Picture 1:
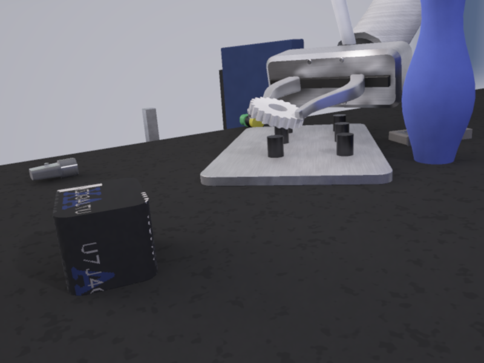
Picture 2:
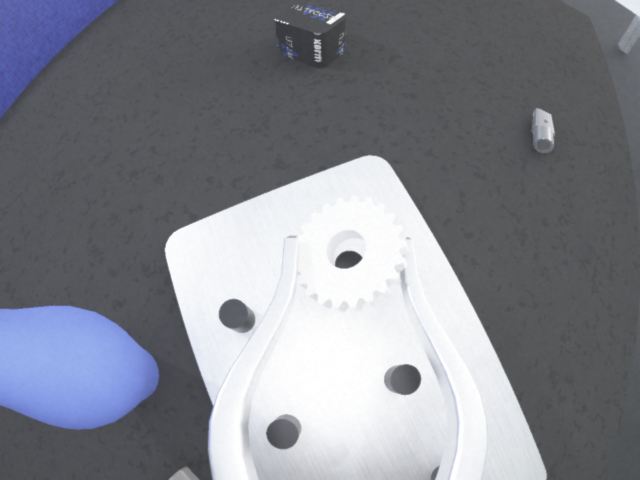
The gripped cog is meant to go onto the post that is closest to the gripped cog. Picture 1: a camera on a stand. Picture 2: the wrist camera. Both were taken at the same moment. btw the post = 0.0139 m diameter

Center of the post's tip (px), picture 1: [275, 136]
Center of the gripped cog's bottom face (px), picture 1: [275, 117]
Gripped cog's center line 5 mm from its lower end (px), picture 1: [276, 111]
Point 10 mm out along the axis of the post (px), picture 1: [274, 124]
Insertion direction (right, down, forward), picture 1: [0.06, 0.96, 0.27]
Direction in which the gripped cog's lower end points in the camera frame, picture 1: [-0.21, 0.86, 0.46]
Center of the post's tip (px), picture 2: [349, 264]
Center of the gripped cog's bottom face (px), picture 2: [352, 256]
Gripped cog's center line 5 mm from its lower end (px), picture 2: [348, 252]
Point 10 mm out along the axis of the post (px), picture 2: [351, 257]
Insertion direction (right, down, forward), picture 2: [0.02, 0.38, 0.92]
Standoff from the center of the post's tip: 15.7 mm
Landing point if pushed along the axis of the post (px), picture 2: [349, 268]
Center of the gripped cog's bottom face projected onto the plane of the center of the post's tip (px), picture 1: [276, 136]

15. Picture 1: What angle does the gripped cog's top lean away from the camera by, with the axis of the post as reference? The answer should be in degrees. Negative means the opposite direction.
-11.9

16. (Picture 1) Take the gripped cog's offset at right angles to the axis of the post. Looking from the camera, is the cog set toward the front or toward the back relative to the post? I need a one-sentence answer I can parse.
It is set toward the back.

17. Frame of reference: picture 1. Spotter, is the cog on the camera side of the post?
No

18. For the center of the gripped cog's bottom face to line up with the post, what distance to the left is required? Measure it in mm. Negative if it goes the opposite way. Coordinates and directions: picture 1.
1.0

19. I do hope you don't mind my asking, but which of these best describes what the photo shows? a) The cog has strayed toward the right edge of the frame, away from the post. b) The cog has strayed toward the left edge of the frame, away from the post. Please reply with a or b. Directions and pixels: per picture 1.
a

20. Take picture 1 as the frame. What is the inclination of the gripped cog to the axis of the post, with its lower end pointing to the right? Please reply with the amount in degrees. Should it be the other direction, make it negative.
-16.5

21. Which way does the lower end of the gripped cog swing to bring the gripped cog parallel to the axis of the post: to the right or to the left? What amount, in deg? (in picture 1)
Right, 16.5 degrees
